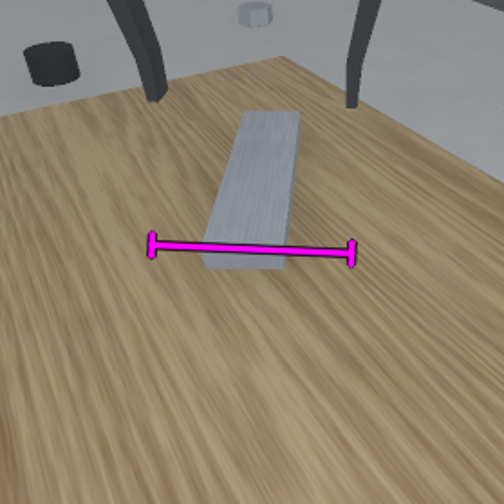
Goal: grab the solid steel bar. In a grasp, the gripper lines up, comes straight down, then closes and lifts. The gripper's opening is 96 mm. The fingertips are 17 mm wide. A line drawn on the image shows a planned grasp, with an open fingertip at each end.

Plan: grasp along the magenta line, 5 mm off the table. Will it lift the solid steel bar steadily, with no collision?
No.
